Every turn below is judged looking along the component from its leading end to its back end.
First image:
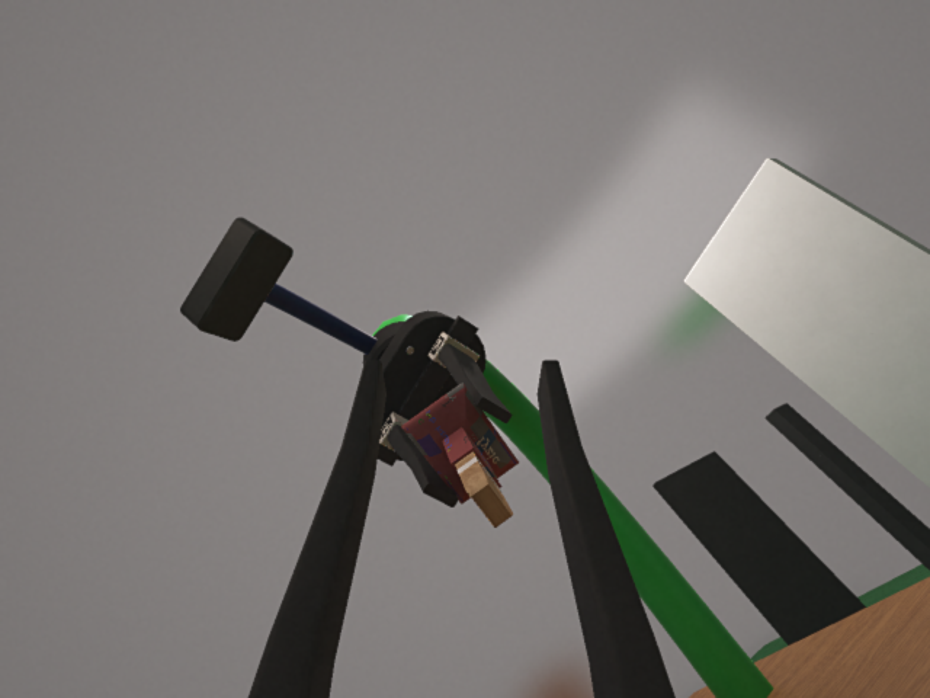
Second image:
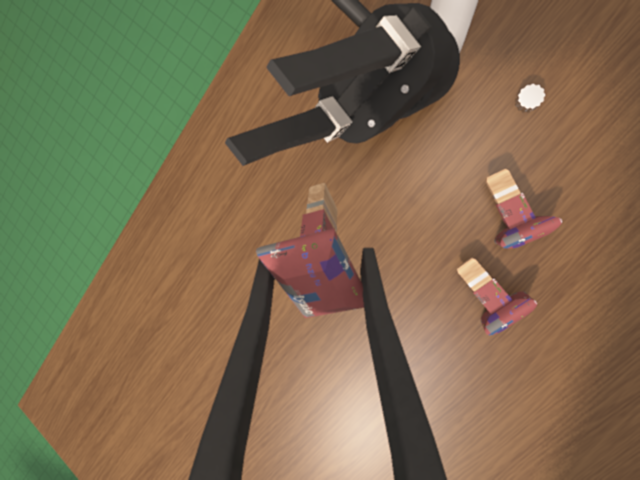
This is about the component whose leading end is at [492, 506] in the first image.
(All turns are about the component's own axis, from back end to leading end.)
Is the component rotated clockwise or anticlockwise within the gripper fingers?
Clockwise
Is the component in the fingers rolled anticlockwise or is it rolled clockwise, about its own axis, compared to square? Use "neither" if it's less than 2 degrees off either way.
Clockwise
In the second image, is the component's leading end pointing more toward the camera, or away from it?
Away
